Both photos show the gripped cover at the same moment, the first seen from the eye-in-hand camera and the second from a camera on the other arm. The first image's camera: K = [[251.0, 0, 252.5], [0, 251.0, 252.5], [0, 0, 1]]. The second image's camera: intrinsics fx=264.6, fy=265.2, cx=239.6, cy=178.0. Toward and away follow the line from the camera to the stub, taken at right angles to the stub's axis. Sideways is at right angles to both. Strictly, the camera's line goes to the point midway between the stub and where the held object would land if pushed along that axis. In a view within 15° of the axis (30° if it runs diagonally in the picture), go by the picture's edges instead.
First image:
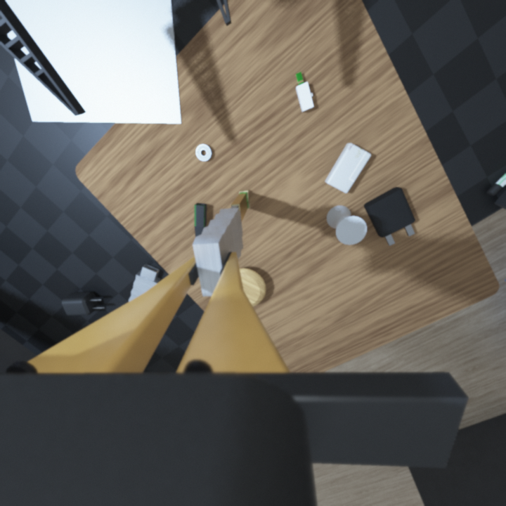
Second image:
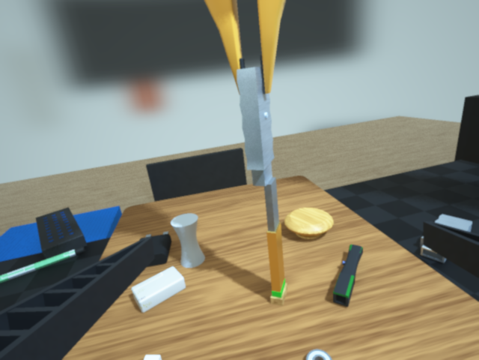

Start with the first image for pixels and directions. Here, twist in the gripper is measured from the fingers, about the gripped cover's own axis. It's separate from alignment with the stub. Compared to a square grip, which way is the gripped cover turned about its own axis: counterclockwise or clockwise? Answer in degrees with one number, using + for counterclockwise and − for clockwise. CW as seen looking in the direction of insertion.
0
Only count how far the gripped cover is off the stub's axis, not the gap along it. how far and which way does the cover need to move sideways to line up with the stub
3.0 mm left
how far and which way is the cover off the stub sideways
3.0 mm right
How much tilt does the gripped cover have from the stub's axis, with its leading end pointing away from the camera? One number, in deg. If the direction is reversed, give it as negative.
0
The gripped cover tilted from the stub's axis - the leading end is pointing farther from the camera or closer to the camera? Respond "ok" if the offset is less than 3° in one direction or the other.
ok
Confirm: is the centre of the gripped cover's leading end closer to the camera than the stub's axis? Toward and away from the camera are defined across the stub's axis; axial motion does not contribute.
yes
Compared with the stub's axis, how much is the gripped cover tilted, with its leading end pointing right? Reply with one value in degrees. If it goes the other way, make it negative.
0
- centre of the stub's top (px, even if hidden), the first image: (228, 226)
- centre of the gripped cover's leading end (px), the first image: (235, 223)
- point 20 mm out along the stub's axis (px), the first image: (223, 234)
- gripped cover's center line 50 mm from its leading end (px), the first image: (222, 248)
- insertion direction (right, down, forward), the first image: [0.08, -0.39, 0.92]
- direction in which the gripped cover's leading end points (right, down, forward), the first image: [0.08, -0.39, 0.92]
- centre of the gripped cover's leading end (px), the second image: (262, 181)
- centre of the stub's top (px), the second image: (270, 180)
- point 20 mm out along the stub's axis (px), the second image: (267, 154)
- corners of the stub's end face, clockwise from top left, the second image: (269, 177), (275, 177), (271, 184), (263, 184)
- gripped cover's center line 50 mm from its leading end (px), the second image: (256, 112)
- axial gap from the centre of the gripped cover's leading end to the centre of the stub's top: 0.01 cm
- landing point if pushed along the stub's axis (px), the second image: (262, 181)
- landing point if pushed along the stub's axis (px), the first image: (235, 223)
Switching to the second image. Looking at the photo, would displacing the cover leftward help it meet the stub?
No
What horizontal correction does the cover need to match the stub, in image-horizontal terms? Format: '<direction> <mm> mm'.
right 5.2 mm
